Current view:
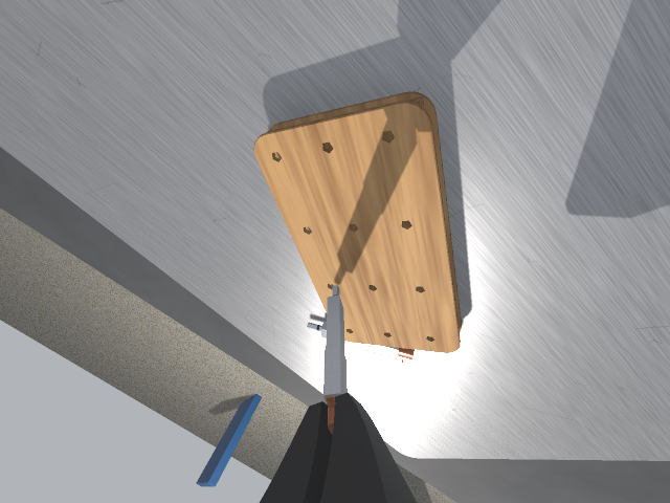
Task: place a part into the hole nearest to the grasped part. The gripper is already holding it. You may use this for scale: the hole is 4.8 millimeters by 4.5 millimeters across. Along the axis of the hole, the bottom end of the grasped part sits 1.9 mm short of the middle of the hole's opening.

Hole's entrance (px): (330, 286)
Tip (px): (335, 287)
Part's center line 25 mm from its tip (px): (335, 322)
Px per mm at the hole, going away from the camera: 1.1
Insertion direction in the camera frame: [0.34, -0.63, 0.70]
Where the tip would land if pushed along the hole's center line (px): (336, 285)
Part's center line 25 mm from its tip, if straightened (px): (318, 323)
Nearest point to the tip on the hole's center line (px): (329, 289)
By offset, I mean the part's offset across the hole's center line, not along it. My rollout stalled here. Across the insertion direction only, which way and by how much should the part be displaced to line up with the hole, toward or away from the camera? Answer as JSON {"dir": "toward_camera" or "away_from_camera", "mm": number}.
{"dir": "away_from_camera", "mm": 3.4}
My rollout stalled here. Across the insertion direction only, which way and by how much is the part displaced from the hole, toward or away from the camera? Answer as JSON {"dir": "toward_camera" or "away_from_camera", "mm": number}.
{"dir": "toward_camera", "mm": 3.4}
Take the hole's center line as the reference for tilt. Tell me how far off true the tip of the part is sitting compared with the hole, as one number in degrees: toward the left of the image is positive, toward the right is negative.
17°
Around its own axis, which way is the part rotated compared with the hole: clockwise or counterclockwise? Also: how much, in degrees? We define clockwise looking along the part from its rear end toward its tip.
Can't tell exactly from this view: probably between 34° clockwise and 19° counterclockwise. A closer look or another angle would help.
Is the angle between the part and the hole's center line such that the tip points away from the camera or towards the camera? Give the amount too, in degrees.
12° away
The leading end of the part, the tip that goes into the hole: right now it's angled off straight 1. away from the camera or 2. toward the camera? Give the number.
1
